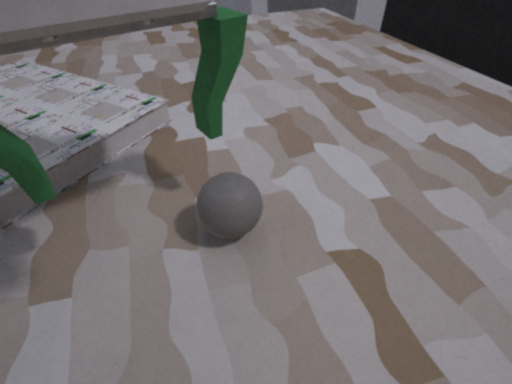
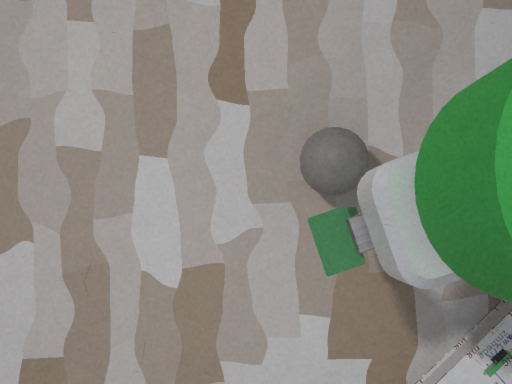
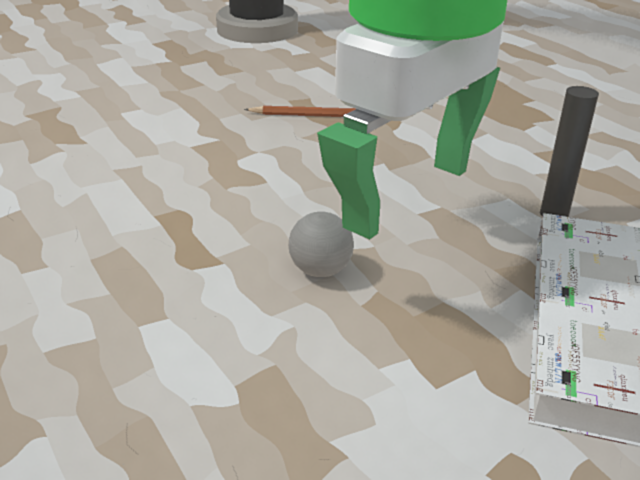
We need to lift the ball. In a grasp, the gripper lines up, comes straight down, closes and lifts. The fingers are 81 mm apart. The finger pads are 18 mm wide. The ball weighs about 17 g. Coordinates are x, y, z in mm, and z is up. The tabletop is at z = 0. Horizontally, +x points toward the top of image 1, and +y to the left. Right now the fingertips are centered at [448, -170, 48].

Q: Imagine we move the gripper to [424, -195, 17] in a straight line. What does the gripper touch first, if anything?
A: The ball
